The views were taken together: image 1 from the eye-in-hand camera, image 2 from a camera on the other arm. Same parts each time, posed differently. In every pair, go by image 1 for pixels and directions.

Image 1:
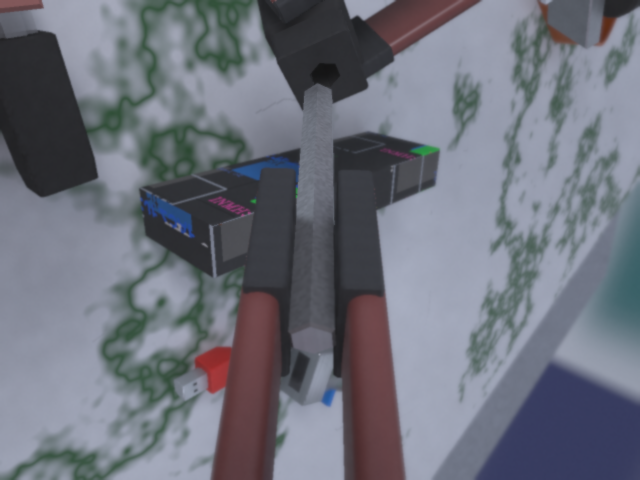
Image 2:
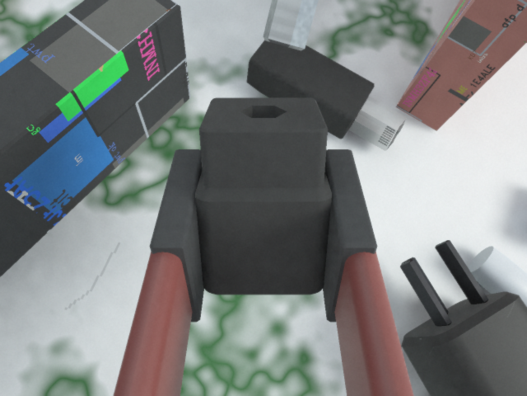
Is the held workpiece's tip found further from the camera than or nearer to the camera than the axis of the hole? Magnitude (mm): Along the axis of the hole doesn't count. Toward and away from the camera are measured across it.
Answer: Nearer, 2.9 mm
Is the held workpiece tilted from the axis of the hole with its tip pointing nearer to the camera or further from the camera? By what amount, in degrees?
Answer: Further, 14°
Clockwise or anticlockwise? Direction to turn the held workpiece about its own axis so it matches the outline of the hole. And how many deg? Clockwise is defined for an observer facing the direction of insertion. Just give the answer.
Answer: Anticlockwise, 17°
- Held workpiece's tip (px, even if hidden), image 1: (318, 96)

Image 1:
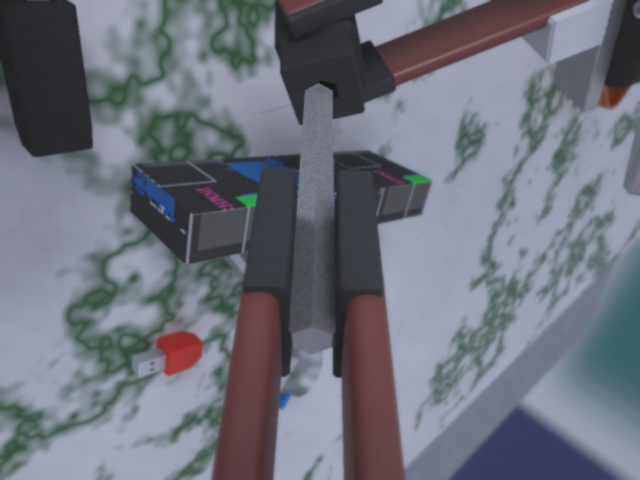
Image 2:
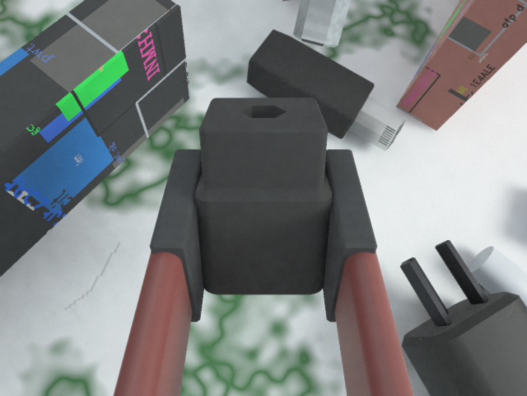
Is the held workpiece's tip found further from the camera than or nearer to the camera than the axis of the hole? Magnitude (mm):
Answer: Nearer, 8.1 mm
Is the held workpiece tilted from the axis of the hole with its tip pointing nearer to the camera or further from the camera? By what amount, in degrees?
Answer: Further, 12°
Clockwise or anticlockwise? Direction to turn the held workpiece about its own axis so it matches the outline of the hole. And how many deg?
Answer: Anticlockwise, 14°
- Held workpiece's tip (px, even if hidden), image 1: (318, 96)

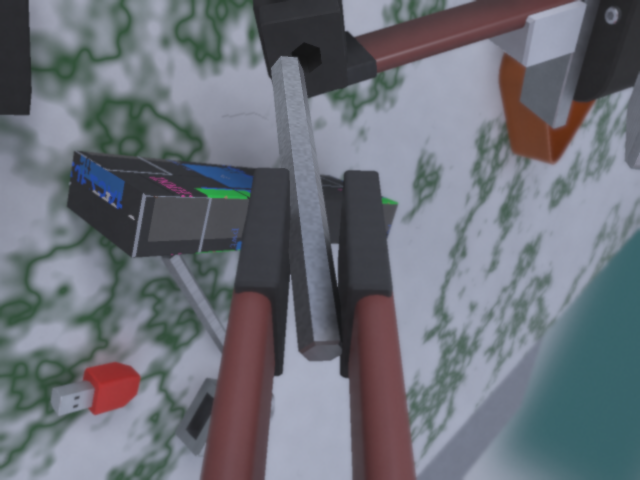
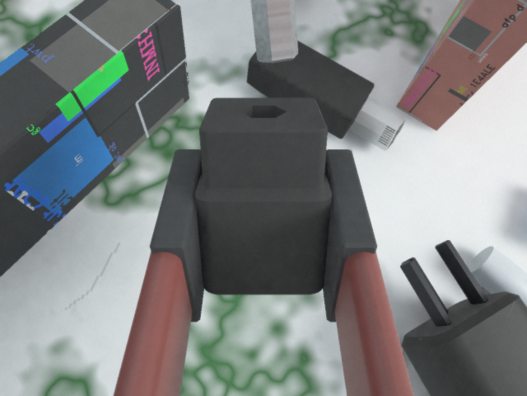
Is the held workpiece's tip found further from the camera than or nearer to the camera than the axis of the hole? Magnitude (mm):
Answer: Nearer, 2.4 mm
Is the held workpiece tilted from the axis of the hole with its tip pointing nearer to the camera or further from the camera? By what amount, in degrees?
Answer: Nearer, 6°
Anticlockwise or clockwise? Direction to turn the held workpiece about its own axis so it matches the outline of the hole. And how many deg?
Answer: Clockwise, 13°
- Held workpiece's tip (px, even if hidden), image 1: (287, 68)

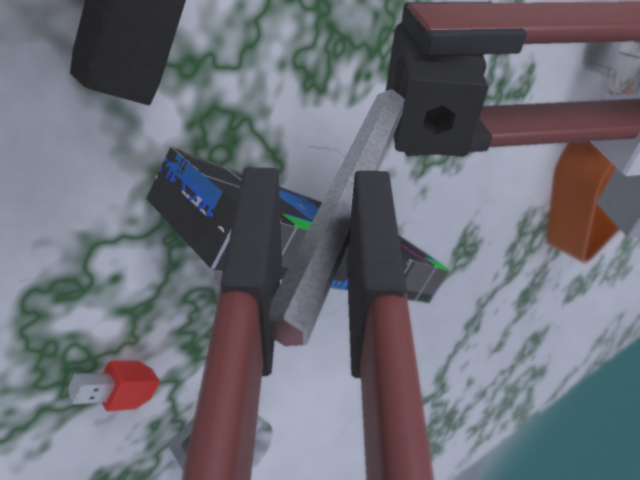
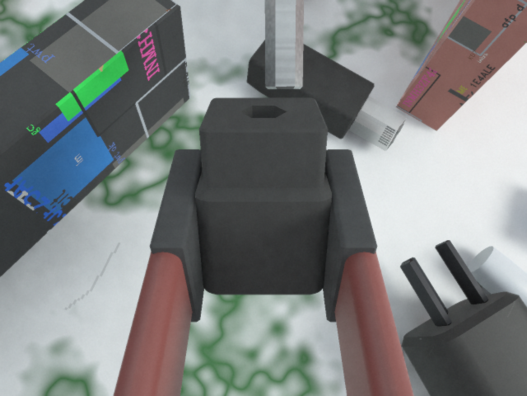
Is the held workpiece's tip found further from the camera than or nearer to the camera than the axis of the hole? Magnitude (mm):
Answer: Nearer, 7.7 mm
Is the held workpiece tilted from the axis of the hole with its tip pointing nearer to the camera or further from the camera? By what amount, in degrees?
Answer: Further, 4°
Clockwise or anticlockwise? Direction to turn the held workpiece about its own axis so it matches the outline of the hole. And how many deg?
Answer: Clockwise, 1°
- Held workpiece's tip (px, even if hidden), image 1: (390, 102)

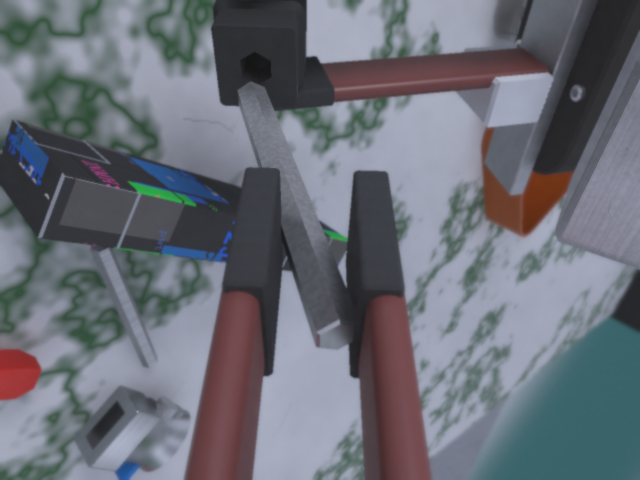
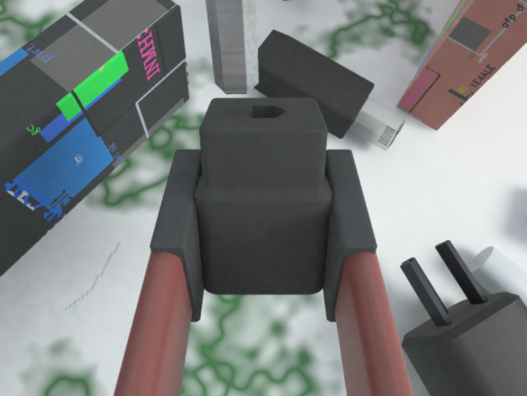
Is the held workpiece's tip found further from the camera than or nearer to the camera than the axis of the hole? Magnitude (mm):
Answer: Further, 4.6 mm
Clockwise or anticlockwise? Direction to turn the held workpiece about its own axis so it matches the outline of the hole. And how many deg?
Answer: 0°
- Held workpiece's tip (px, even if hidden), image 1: (251, 95)

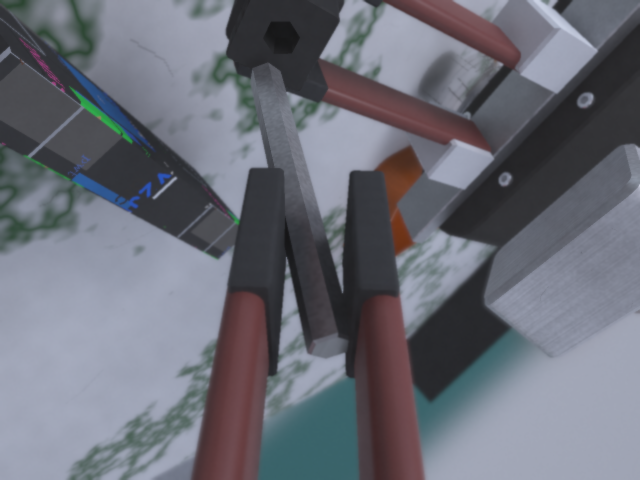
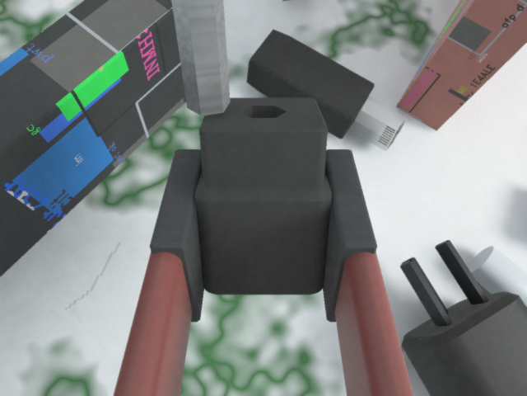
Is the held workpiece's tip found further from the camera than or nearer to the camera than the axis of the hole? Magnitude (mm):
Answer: Further, 9.0 mm
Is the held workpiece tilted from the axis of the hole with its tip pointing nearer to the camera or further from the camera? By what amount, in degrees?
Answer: Nearer, 5°
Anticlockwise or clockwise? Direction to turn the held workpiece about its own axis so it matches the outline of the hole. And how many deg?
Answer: Clockwise, 16°
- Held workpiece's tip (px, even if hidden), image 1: (265, 75)
